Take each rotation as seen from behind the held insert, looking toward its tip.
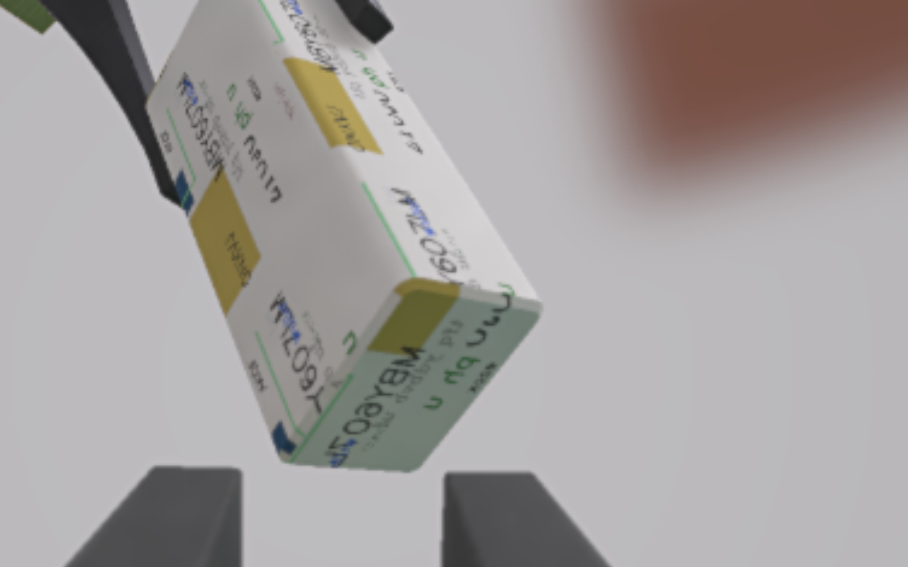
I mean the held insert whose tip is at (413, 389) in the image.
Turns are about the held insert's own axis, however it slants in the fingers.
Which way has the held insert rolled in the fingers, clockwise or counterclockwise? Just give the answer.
Clockwise
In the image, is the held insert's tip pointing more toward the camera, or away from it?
Toward
